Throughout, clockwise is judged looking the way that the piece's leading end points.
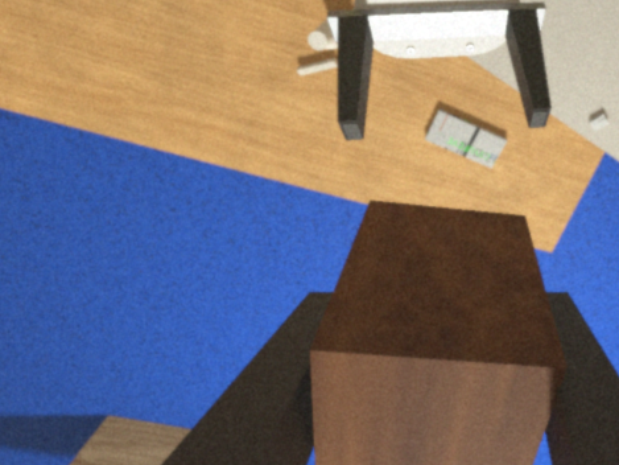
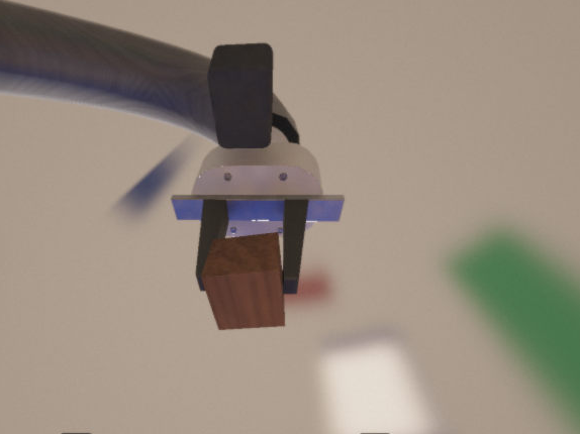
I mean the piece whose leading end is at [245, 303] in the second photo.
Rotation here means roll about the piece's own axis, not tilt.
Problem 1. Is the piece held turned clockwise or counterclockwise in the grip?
Clockwise
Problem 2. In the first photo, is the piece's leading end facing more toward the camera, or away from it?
Away
